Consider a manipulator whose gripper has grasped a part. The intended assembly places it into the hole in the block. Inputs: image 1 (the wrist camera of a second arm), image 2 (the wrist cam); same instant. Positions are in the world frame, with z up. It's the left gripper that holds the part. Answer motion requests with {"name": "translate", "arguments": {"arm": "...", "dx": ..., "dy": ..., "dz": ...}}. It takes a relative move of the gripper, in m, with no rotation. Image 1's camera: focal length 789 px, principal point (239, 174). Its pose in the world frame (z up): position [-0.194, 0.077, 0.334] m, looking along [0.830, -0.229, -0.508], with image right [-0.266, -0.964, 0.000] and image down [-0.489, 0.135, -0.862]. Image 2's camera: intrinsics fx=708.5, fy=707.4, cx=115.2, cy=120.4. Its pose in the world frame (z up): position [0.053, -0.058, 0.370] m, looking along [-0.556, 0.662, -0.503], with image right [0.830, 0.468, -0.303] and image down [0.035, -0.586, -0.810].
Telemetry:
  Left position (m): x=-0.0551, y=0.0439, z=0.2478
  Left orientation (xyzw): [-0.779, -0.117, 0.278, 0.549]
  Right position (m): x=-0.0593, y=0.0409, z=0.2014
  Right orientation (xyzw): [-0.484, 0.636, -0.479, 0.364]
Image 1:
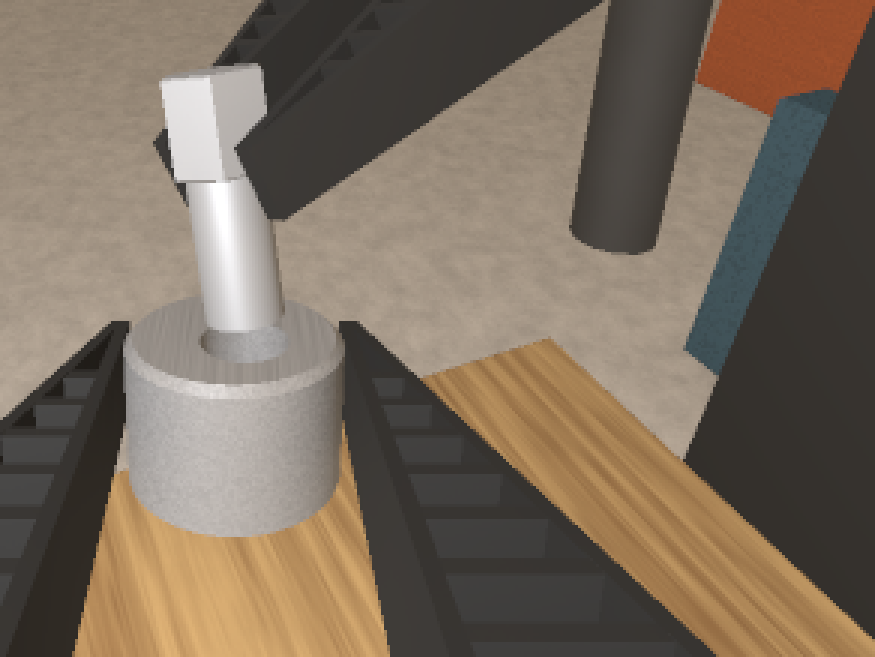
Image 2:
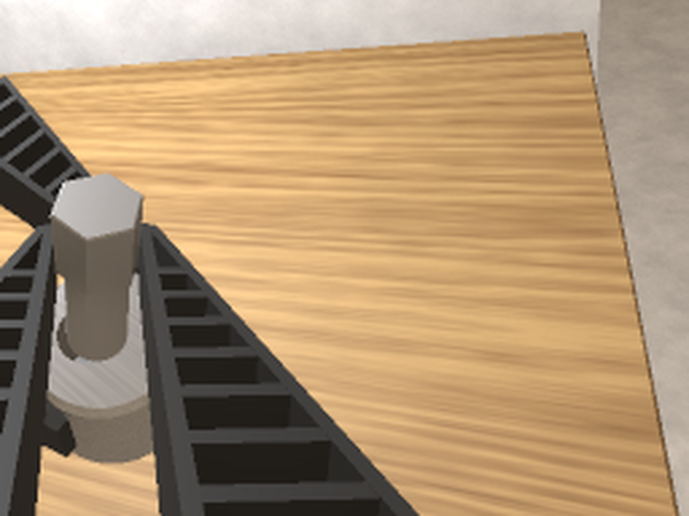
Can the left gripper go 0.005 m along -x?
{"name": "translate", "arguments": {"arm": "left", "dx": -0.0050, "dy": 0.0000, "dz": 0.0000}}
